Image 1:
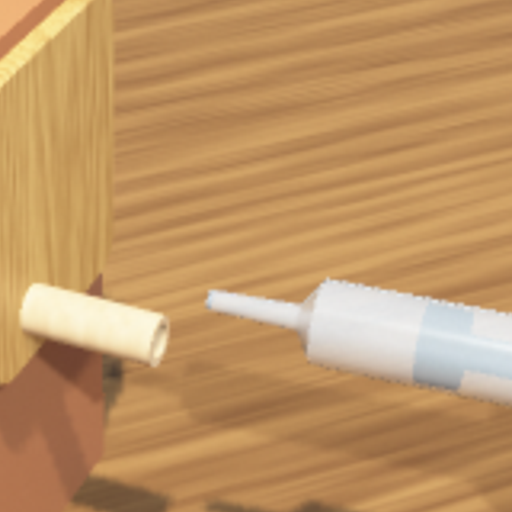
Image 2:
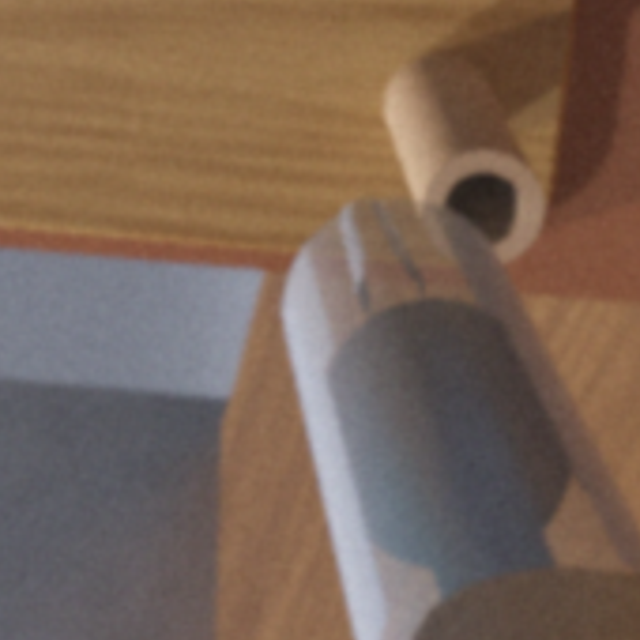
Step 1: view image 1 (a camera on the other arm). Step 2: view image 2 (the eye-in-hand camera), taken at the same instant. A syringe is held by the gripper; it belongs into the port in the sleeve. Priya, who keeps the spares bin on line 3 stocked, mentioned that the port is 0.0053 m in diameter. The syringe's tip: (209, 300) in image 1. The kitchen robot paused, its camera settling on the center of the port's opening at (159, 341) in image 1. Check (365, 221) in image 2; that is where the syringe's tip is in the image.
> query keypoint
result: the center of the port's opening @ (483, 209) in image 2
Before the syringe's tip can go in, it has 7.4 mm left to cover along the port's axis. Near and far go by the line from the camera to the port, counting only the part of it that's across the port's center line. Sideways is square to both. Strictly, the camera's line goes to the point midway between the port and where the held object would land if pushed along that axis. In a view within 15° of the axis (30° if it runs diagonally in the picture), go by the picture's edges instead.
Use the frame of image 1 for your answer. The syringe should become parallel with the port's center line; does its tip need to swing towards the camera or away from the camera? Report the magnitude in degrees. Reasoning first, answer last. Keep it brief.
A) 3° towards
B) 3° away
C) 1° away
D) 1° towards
If it were straight, the syringe would be seen about 73° from end-on
It's seen about 76° from end-on
Its rear end leans 76 - 73 = 3° away from the camera, so its tip points towards the camera
Final answer: B
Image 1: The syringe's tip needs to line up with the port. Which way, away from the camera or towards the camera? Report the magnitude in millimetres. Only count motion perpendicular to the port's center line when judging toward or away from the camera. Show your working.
Image 1: tip at (209, 300), port at (159, 341)
Image 2: tip at (365, 221), port at (483, 209)
Let g be the gap along the axis, d the offset away from image 1's camera, and s the offset downward in image 1
s ≈ -7.7 mm
In image 1 it looks 5.7 mm out along the axis: 0.95 g + 0.31 d = 5.7
In image 2 it looks -7.1 mm across the axis (right is positive): 0.9 d + 0.43 s = -7.1
Solving: g = 7.4 mm, d = -4.2 mm
Final answer: Away, 4.2 mm
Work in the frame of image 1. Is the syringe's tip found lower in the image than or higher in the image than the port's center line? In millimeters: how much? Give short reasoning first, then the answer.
Tip at (209, 300), port at (159, 341)
Gap along the axis ≈ 7.4 mm
Pushed straight in, it lands at (163, 288)
Its miss has a component of 51.8 px up in the image
Scale that way ≈ 6.72 px/mm
Offset = 51.8 / 6.72 = 7.7 mm
Final answer: Higher, 7.7 mm
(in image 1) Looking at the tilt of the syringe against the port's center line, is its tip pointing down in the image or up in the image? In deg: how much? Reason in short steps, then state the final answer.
Tip at (209, 300)
30 mm back along its center line: (411, 340)
If it were straight, that would be at (407, 349)
The difference has a component of 9.2 px up in the image
At about 7.08 px/mm, that's 9.2 / 7.08 = 1.3 mm
Its rear end leans asin(1.3 / 30) = 2° that way, so its tip points down in the image
Final answer: Down, 2°
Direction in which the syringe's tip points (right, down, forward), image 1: [-0.93, -0.17, 0.32]
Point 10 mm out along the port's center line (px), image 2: (507, 267)
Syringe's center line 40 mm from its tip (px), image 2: (460, 476)
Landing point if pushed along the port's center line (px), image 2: (353, 180)
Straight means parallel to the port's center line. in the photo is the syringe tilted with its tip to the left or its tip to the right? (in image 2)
left
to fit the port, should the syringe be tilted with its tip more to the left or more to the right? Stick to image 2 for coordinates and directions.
right
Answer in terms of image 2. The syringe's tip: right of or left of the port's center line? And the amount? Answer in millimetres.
Left, 7.3 mm
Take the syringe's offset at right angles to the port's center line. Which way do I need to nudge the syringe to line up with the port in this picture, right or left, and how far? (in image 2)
Right, 7.3 mm
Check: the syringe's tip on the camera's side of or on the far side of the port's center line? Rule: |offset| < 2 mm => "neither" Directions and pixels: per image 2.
Camera's side
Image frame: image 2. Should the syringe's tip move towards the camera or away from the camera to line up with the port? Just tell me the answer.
Away
